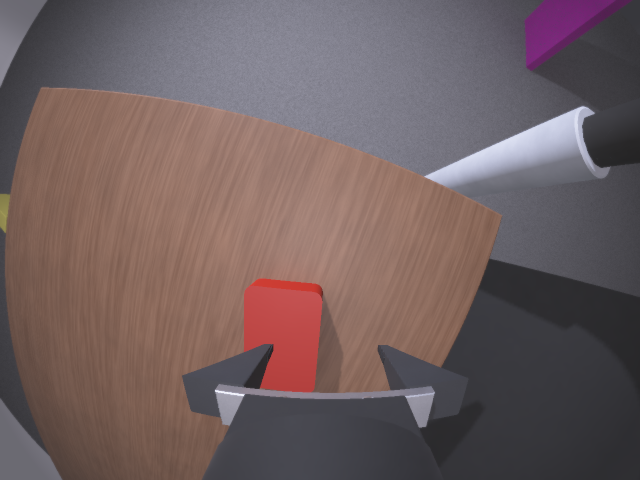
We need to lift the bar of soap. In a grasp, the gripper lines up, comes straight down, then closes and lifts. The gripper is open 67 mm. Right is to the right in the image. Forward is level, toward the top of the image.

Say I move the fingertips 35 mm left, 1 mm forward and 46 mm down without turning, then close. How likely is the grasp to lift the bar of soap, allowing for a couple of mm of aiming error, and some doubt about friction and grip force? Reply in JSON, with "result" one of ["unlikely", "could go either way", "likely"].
{"result": "likely"}
